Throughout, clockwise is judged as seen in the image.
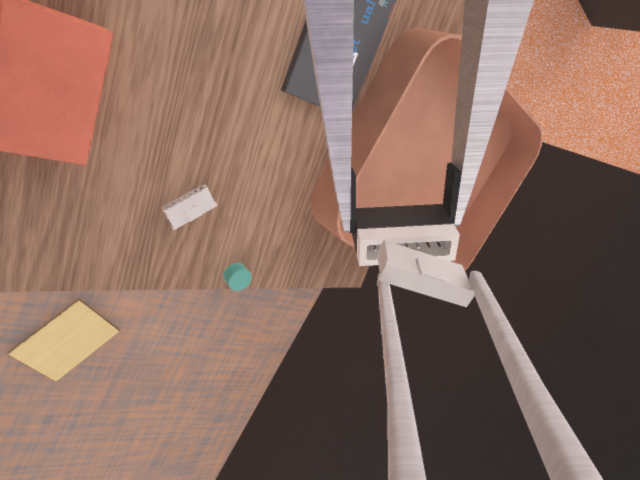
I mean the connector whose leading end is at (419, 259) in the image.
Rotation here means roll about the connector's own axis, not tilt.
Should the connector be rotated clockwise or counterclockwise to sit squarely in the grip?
counterclockwise

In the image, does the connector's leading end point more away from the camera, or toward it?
away
